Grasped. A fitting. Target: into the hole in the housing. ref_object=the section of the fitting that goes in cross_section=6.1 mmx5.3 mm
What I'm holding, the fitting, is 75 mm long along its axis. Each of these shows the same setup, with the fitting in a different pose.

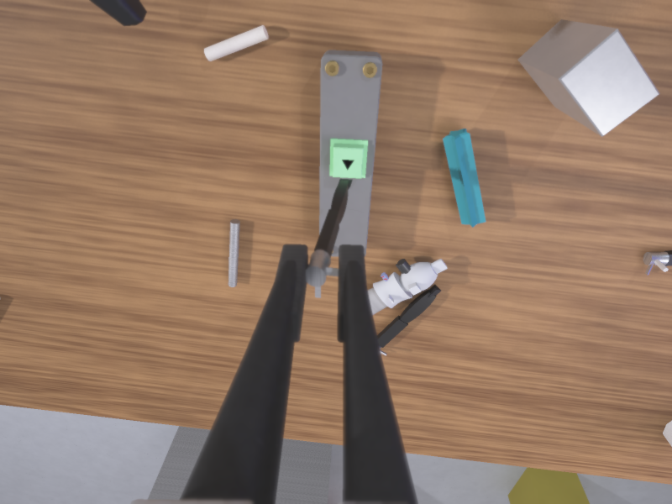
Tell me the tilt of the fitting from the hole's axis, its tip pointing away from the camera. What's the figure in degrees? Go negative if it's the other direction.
-1
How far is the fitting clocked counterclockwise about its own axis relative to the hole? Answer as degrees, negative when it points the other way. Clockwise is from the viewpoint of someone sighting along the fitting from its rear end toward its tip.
2
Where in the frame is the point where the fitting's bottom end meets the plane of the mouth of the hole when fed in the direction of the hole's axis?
[347, 172]
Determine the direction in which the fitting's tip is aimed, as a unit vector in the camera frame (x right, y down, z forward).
[0.16, -0.55, 0.82]

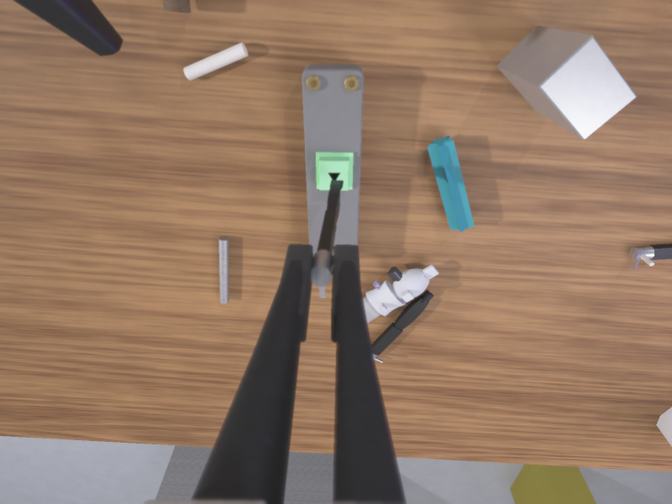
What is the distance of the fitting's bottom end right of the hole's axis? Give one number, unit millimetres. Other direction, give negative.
1.7
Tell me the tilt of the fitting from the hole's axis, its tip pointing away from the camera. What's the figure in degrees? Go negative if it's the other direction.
0
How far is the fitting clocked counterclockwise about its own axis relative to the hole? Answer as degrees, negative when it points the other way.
0
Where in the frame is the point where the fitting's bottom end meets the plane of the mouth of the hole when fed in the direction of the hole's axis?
[337, 176]
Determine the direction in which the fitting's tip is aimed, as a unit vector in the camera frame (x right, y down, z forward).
[0.07, -0.55, 0.83]

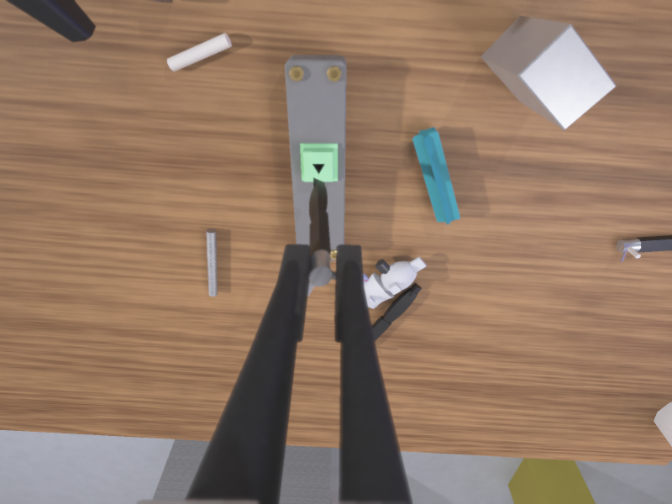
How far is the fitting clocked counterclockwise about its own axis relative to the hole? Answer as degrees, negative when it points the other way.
-27
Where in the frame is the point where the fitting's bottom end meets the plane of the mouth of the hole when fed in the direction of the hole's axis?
[318, 174]
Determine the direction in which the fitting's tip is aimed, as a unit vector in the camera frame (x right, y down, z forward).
[-0.05, -0.55, 0.83]

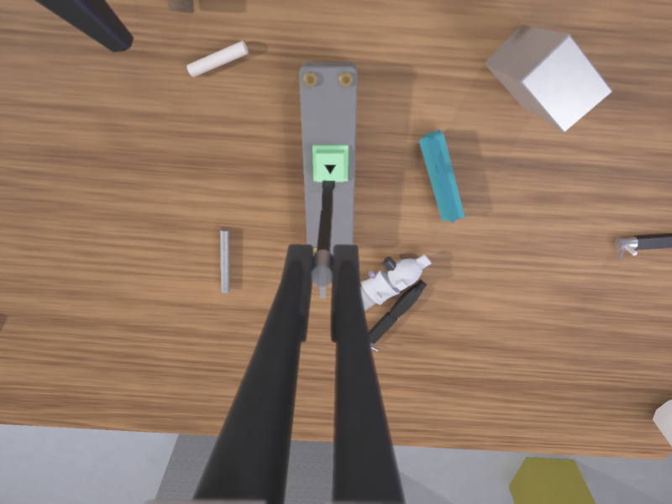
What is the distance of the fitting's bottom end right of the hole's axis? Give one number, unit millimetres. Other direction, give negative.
0.0
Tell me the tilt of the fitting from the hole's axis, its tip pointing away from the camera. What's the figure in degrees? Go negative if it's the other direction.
0
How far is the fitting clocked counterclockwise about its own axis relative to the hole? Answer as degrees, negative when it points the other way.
0
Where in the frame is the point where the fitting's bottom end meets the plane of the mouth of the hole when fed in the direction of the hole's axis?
[330, 168]
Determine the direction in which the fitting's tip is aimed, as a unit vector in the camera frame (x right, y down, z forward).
[0.01, -0.55, 0.84]

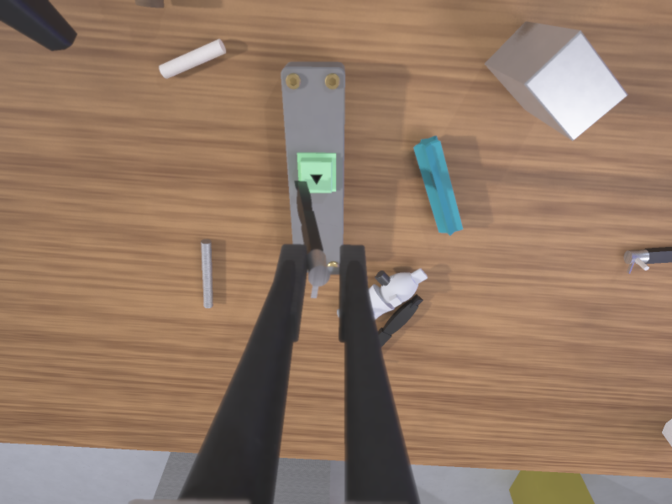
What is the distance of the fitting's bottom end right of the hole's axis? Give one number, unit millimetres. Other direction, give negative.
-7.2
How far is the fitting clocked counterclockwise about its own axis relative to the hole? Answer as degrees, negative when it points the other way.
-9
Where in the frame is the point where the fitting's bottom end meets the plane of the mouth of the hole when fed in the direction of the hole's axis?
[300, 182]
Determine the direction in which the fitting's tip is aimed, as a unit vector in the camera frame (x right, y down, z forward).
[-0.16, -0.54, 0.83]
